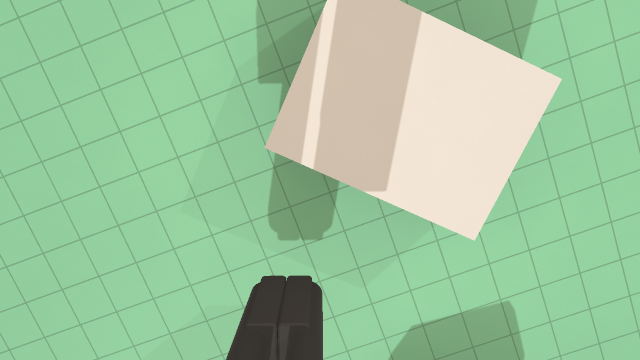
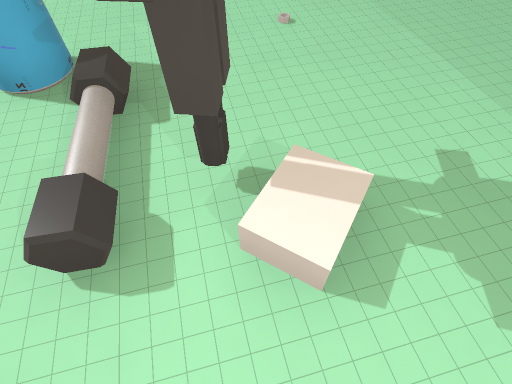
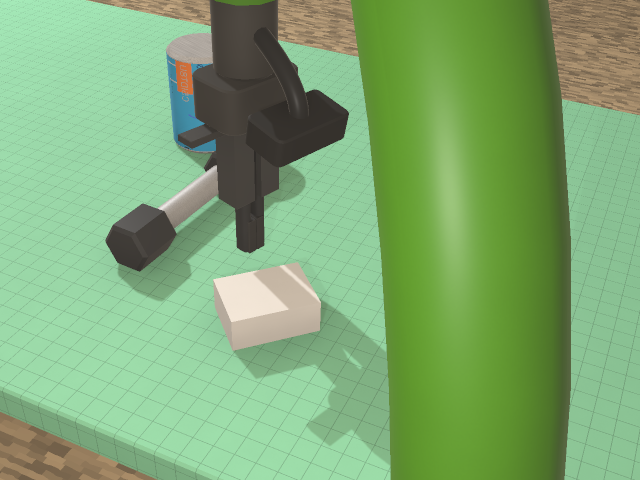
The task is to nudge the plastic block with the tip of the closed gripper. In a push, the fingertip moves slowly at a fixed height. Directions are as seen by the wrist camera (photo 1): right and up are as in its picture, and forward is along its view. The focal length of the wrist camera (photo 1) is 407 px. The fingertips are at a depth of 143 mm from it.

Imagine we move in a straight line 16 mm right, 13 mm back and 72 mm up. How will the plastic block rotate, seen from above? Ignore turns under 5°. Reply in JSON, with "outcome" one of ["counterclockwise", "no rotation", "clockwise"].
{"outcome": "clockwise"}
